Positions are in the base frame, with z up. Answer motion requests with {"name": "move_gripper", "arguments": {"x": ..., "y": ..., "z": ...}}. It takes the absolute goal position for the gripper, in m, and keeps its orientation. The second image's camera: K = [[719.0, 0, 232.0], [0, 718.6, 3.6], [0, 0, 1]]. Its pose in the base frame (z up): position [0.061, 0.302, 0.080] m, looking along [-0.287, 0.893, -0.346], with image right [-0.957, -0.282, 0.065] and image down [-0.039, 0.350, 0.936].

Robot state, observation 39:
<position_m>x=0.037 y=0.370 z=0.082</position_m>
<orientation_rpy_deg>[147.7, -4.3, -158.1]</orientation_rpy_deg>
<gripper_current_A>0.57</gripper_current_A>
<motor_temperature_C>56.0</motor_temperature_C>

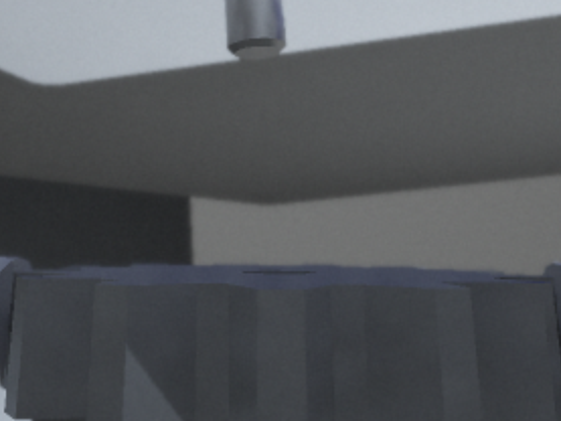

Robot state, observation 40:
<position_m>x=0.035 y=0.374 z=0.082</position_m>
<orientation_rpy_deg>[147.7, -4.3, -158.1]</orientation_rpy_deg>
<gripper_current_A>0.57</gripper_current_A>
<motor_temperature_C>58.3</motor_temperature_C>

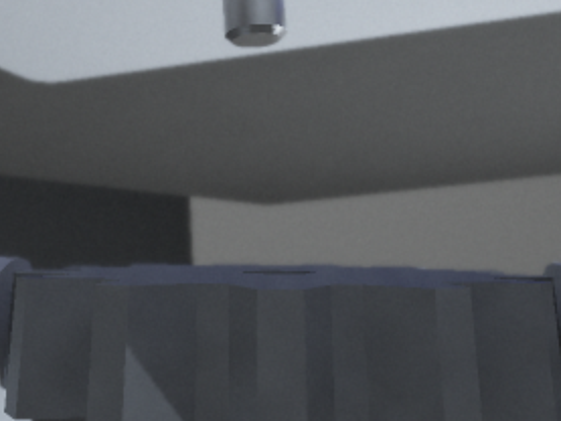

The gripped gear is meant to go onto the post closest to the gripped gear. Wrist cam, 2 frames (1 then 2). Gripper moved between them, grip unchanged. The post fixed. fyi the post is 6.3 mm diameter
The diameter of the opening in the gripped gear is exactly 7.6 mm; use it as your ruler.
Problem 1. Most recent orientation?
[147.7, -4.3, -158.1]

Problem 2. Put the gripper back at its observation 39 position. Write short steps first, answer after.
Now at x=0.035 y=0.374 z=0.082
Move by x=0.002 y=-0.004 z=0.000
x: 0.035 + 0.002 = 0.037
y: 0.374 - 0.004 = 0.370
z: 0.082 + 0.000 = 0.082
Final answer: {"name": "move_gripper", "arguments": {"x": 0.037, "y": 0.370, "z": 0.082}}

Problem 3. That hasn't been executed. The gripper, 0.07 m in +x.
{"name": "move_gripper", "arguments": {"x": 0.105, "y": 0.374, "z": 0.082}}
